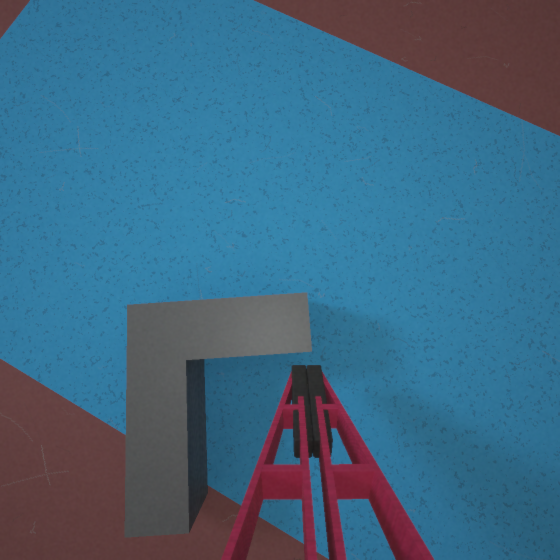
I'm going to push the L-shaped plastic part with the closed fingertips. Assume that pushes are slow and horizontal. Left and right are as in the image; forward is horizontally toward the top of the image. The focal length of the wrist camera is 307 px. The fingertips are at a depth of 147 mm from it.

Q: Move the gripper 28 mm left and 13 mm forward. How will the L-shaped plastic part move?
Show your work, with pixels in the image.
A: The push goes from [305, 373] to [247, 344].
In the image, it goes mostly left.
The center of mass is at [200, 374]. Projected to the push's height, it's at [194, 377].
The push's line passes above the center of mass.
Pushing left, above the center of mass, turns it counterclockwise.
Answer: It slides, and turns counterclockwise by about 10° (seen from above).

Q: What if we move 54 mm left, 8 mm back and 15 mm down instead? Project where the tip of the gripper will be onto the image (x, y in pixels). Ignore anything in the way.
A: [200, 383]
